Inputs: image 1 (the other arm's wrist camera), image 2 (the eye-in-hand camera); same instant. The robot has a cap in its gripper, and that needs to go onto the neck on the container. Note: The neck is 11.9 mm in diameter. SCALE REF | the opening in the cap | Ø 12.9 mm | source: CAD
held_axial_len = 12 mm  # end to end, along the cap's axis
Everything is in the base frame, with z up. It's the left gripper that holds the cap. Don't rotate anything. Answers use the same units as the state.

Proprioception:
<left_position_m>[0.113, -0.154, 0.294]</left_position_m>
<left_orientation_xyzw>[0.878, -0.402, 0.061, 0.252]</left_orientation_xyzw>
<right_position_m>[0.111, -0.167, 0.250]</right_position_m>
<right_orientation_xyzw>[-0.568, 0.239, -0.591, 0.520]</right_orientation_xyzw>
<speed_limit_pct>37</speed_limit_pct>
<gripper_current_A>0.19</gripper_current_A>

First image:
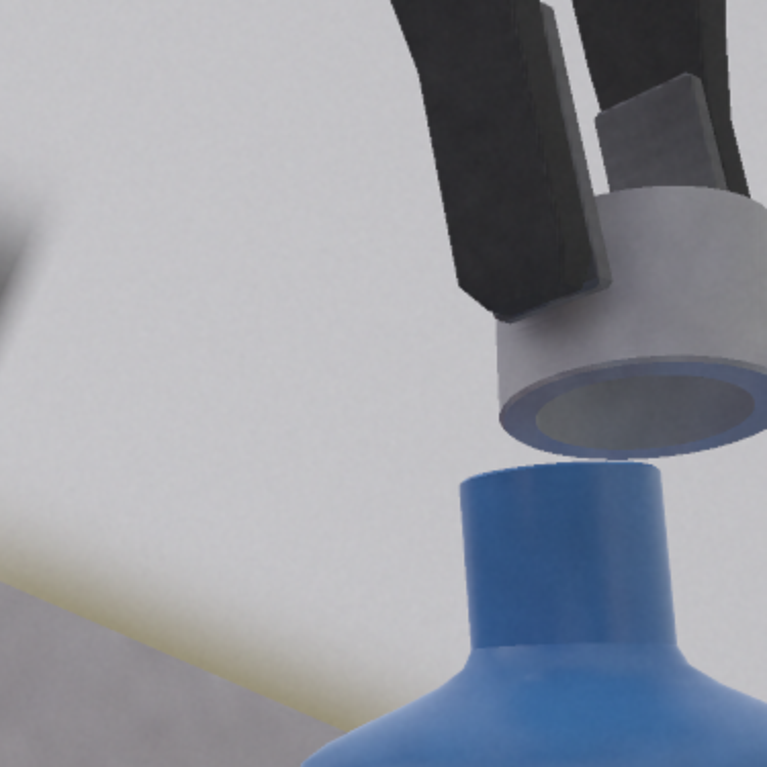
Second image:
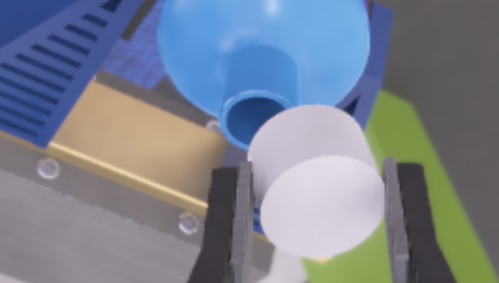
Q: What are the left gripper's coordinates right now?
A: [0.113, -0.154, 0.294]
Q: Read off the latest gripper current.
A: 0.19 A
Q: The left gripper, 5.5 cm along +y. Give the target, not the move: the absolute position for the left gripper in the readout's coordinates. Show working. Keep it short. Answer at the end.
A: Now at [0.113, -0.154, 0.294]
Move by [0.000, 0.055, 0.000]
x: 0.113 + 0.000 = 0.113
y: -0.154 + 0.055 = -0.099
z: 0.294 + 0.000 = 0.294
Answer: [0.113, -0.099, 0.294]
